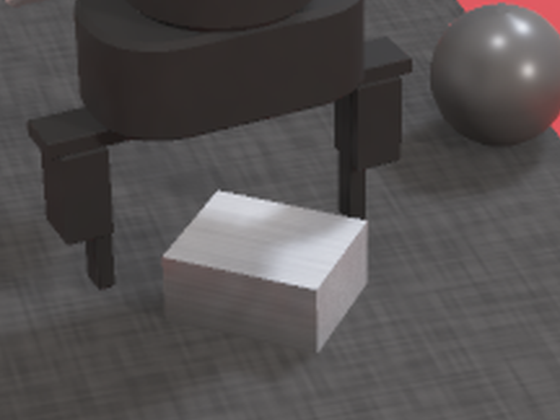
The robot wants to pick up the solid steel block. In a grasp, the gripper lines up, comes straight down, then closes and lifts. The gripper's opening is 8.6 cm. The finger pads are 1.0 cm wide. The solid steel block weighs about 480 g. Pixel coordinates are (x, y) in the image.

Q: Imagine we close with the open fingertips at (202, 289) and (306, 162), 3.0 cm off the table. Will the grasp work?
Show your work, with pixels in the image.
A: Way in: clear.
Between the pads: nothing. They close 0.5 cm short of it.
Answer: No
